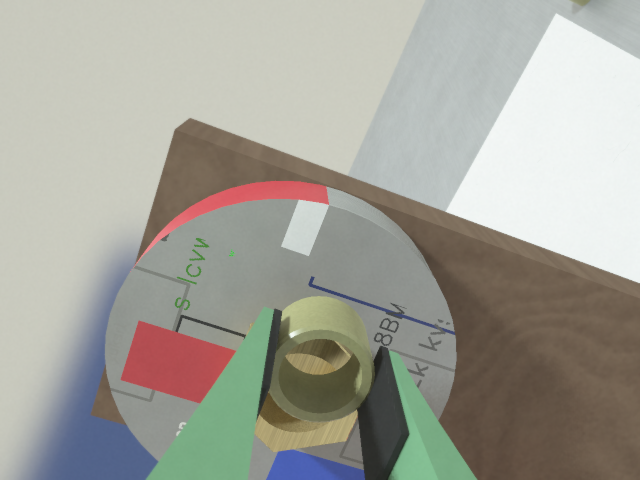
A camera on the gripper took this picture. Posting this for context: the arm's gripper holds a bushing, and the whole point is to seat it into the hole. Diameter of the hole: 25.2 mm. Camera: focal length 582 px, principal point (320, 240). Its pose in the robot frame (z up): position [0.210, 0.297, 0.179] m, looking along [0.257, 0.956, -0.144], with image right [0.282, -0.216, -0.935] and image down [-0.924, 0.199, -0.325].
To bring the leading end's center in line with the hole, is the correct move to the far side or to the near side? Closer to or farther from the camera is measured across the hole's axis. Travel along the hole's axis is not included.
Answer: Far side

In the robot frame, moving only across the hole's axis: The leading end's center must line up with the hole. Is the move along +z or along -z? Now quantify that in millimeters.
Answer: -z, 1.6 mm

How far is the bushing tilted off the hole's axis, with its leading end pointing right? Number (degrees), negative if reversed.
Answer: 0

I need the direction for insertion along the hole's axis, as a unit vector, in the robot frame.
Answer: [0.55, 0.84, 0.00]

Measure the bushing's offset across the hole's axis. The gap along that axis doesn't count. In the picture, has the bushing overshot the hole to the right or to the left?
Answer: It has overshot to the right.

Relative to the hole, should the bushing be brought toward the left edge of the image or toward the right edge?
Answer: It should be brought toward the left edge.

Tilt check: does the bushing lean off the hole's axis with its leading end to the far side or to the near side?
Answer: Far side
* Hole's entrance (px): (298, 394)
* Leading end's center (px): (318, 341)
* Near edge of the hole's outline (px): (297, 353)
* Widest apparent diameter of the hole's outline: 92 px
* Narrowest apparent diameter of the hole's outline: 78 px
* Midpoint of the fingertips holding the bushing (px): (320, 356)
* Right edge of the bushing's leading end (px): (367, 340)
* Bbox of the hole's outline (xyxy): [252, 353, 344, 432]
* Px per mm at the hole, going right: 3.7
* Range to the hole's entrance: 16.4 cm
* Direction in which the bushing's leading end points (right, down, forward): [-0.03, -0.29, 0.96]
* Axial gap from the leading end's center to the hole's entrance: 4.5 mm
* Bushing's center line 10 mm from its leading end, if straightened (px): (319, 362)
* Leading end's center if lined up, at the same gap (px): (298, 403)
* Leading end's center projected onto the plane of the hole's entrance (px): (318, 332)
